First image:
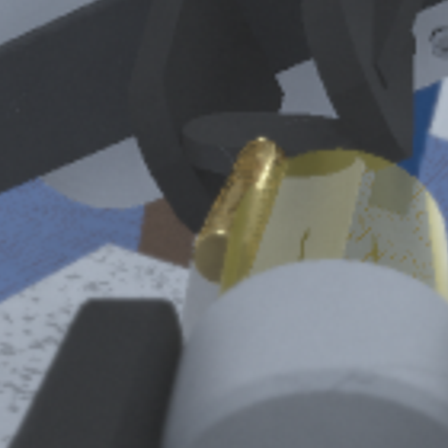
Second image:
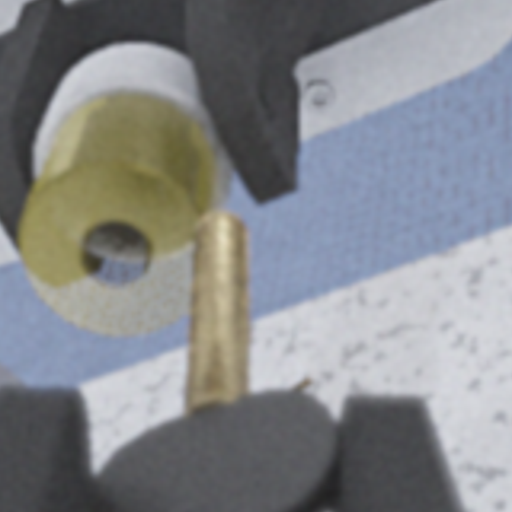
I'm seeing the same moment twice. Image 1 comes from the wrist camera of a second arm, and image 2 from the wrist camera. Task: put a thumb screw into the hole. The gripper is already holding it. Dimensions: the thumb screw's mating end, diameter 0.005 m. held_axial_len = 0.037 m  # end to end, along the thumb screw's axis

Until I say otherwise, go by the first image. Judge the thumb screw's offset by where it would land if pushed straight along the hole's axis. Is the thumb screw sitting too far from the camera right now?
Yes
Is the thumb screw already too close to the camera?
No
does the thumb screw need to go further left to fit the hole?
no
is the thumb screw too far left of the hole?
yes
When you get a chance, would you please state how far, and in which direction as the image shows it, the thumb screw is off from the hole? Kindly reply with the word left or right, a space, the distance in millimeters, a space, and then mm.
left 9.2 mm
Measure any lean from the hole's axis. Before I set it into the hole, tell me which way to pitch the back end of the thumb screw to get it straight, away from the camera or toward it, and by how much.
Toward the camera by 6°
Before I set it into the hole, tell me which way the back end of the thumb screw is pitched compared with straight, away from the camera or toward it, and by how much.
Away from the camera by 6°
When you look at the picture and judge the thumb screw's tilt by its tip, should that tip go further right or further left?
The tip should go further right.
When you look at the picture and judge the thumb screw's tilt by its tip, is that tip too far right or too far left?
The tip is too far left.
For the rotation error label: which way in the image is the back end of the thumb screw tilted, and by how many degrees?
Right, 4°
